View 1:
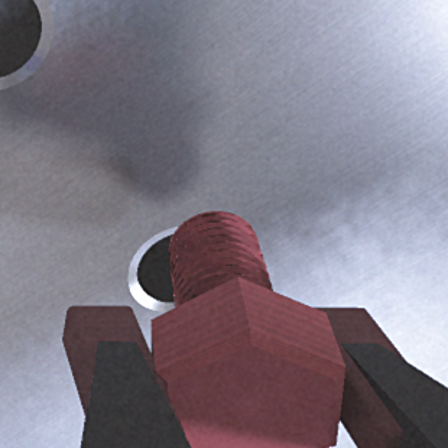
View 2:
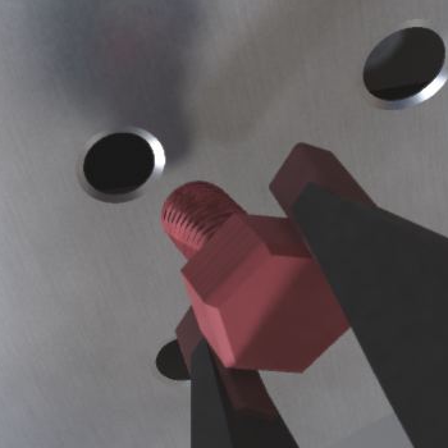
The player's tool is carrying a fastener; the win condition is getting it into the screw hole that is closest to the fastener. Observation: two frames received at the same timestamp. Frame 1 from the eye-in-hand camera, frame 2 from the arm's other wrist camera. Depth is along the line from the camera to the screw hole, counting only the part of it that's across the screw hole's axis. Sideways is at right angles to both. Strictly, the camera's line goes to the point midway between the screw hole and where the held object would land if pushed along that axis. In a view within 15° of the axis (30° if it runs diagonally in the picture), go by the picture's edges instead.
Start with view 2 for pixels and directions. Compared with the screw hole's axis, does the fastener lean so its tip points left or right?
left

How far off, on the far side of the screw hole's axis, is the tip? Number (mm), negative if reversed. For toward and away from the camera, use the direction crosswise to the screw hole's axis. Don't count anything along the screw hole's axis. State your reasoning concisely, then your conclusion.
View 2: tip at (193, 211), screw hole at (119, 165)
View 1: tip at (212, 246), screw hole at (180, 270)
Let g be the gap along the axis, d the offset away from view 2's camera, and s the offset to the right in view 2
s ≈ 11.9 mm
In view 2 it looks 15.5 mm out along the axis: 0.51 g + 0.86 d - 0.05 s = 15.5
In view 1 it looks -1.5 mm out along the axis: 0.6 g - 0.16 d - 0.79 s = -1.5
Solving: g = 15.7 mm, d = 9.4 mm
Answer: 9.4

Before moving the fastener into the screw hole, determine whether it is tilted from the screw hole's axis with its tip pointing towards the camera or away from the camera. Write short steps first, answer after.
Tip at (193, 211)
30 mm back along its center line: (244, 267)
If it were straight, that would be at (230, 291)
The difference has a component of 15.9 px towards the camera
At about 3.88 px/mm, that's 15.9 / 3.88 = 4.1 mm
Its tail end leans asin(4.1 / 30) = 8° that way, so its tip points away from the camera
Answer: away

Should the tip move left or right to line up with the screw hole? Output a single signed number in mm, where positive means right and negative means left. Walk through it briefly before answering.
Tip at (193, 211), screw hole at (119, 165)
Gap along the axis ≈ 15.7 mm
Pushed straight in, it lands at (178, 177)
Its miss has a component of 50.1 px right
Scale that way ≈ 4.21 px/mm
Offset = 50.1 / 4.21 = 11.9 mm
Answer: -11.9
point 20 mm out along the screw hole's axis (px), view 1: (209, 326)
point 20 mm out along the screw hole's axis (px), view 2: (134, 208)
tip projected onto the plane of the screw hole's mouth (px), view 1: (188, 206)

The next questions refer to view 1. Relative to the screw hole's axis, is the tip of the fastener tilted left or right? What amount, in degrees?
9° right

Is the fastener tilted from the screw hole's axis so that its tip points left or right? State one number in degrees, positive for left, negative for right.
-9
